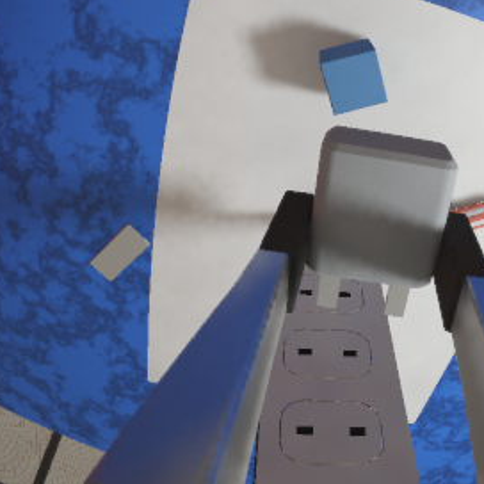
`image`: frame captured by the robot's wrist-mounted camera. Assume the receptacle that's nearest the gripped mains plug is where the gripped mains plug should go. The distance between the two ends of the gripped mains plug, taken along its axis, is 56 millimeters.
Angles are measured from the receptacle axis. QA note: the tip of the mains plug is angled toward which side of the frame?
Left
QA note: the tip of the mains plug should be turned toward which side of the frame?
Right
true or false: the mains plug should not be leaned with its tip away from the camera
false
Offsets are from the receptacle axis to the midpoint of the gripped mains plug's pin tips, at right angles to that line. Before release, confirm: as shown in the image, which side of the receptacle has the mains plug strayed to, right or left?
Right
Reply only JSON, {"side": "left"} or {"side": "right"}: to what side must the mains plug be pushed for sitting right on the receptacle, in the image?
{"side": "left"}
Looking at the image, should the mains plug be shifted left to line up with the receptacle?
Yes
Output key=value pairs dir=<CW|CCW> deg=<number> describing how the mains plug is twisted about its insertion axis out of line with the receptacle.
dir=CW deg=7
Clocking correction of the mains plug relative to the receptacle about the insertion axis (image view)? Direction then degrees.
CCW 7 deg
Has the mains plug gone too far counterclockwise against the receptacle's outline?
No
